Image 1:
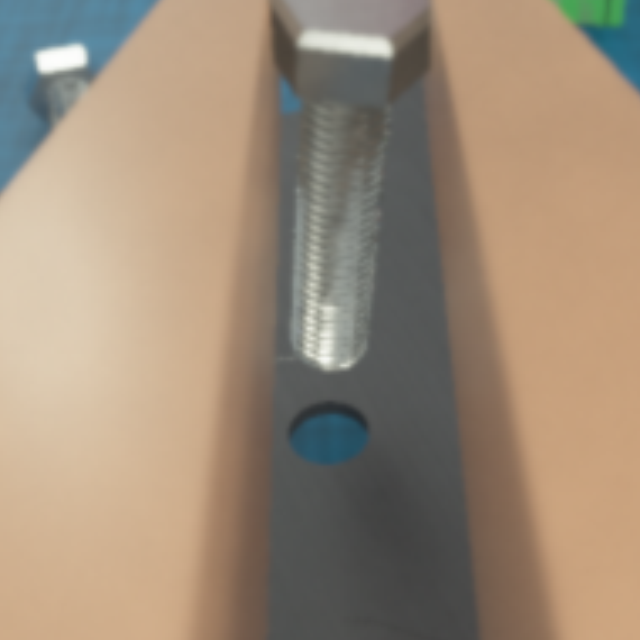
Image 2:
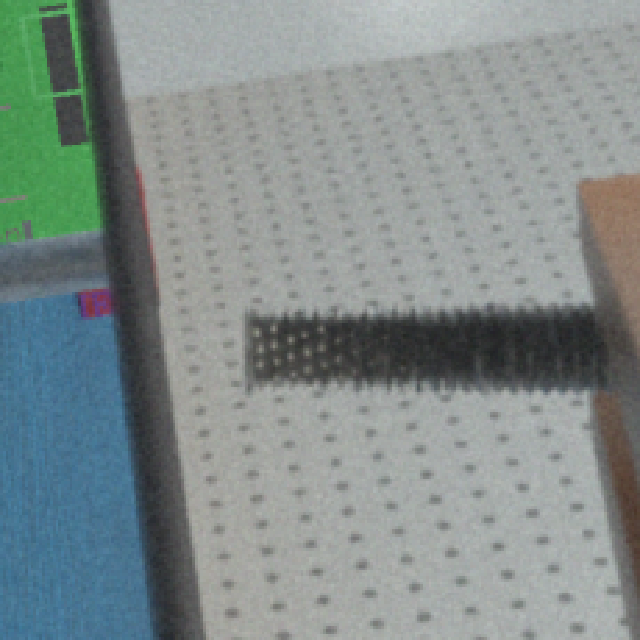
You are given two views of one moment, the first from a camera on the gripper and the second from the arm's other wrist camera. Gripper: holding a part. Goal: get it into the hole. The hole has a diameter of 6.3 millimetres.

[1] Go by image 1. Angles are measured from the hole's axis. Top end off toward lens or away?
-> toward
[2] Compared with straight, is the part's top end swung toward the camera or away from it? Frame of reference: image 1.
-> The top end is swung toward the camera.
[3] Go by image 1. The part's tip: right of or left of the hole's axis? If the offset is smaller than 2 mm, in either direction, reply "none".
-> none
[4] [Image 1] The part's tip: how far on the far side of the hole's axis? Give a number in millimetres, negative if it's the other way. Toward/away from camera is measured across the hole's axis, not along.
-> 4
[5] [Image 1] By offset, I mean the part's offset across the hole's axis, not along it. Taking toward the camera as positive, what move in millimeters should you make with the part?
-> 4 mm
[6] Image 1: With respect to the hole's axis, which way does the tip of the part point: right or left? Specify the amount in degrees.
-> 5° left
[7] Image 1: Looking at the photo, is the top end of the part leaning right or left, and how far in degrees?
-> Right, 5°
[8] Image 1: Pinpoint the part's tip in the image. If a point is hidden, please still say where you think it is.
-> [329, 341]
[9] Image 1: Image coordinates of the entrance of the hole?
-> [328, 432]
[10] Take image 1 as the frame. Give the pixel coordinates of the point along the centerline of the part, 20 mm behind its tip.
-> [342, 149]
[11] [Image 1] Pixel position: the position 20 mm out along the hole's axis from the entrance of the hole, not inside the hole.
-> [316, 229]
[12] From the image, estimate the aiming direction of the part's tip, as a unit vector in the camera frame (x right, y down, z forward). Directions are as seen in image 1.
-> [-0.07, 0.76, 0.65]
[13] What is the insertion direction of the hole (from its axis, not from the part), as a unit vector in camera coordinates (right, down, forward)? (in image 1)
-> [0.02, 0.83, 0.56]
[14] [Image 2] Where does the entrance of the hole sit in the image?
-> [162, 395]
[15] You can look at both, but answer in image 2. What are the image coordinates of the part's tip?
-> [246, 350]
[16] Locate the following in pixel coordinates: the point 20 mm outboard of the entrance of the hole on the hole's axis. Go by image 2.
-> [489, 347]
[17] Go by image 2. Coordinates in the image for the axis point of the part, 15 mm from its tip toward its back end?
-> [489, 348]
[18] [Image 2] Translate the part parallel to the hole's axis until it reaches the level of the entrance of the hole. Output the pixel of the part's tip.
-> [158, 363]
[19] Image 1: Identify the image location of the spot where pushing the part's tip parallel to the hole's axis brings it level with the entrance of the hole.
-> [332, 392]
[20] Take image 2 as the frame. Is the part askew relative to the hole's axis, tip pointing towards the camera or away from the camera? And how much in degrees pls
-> 3° away
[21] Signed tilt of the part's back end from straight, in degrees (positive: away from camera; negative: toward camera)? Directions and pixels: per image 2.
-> -3°
